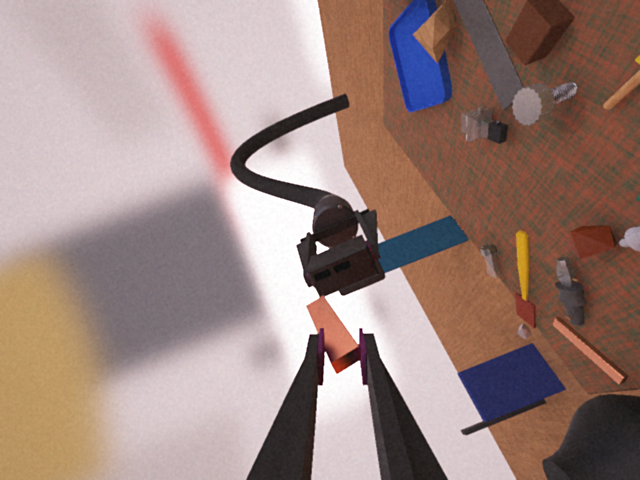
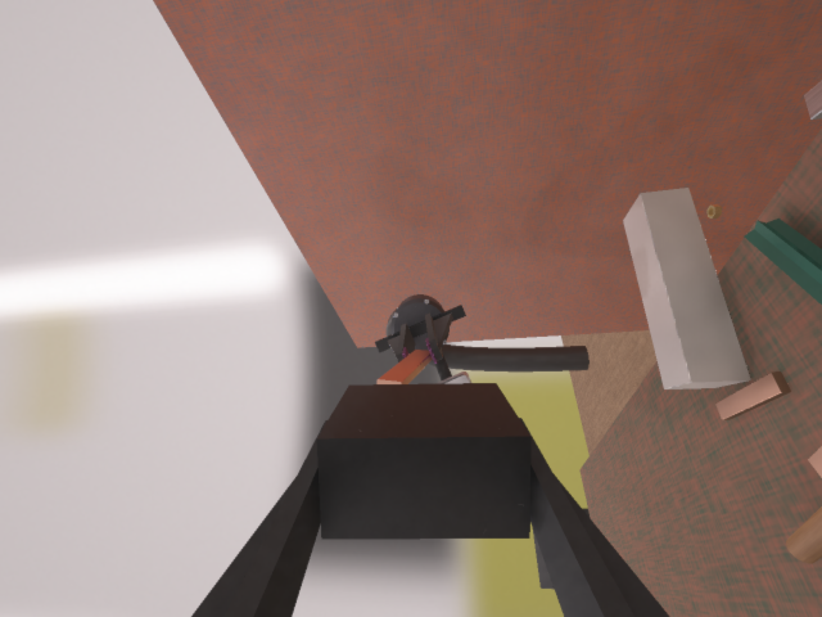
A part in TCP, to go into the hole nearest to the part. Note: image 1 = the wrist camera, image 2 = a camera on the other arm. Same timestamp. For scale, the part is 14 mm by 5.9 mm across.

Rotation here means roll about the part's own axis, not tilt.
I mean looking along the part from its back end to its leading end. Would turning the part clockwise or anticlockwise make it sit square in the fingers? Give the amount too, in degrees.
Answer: clockwise, 25°
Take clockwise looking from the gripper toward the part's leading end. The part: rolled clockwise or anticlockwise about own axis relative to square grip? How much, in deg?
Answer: anticlockwise, 25°
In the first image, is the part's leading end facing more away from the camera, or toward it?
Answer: away
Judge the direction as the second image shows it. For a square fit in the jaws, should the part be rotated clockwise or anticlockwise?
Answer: anticlockwise
